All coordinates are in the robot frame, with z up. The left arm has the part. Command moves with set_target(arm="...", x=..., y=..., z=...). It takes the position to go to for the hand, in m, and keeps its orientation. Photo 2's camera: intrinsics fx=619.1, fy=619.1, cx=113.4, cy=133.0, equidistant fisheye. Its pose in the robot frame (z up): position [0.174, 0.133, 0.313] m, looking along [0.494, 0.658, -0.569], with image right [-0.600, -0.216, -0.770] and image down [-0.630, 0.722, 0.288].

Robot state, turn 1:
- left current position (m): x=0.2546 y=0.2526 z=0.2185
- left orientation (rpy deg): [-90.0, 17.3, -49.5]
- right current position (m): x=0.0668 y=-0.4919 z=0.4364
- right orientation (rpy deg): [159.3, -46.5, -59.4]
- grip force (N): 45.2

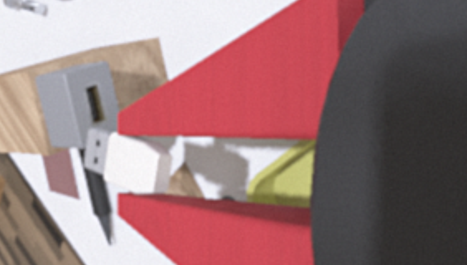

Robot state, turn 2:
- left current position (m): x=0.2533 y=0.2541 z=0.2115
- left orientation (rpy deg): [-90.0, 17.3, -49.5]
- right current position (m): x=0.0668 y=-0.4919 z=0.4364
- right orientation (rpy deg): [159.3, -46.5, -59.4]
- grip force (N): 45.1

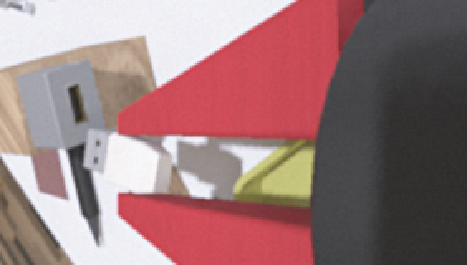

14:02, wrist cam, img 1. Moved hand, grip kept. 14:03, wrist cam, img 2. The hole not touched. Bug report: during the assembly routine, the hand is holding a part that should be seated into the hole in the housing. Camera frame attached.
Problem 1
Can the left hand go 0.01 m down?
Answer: set_target(arm="left", x=0.2533, y=0.2541, z=0.2015)

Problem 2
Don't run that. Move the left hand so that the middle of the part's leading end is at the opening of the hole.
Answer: set_target(arm="left", x=0.2712, y=0.2532, z=0.2044)
